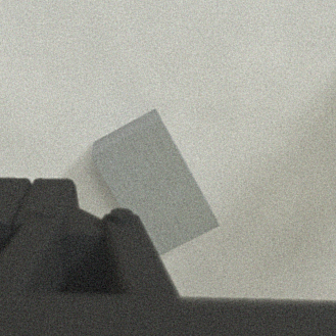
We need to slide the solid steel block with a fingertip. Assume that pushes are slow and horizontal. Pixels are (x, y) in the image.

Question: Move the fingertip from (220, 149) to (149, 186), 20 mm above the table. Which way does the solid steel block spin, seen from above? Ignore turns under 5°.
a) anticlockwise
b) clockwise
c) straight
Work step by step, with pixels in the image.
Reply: In the image, it goes mostly left.
The center of mass is at (153, 182).
The push's line passes through the center of mass.
Pushing left, through the center of mass, slides it with almost no turn.
Answer: c
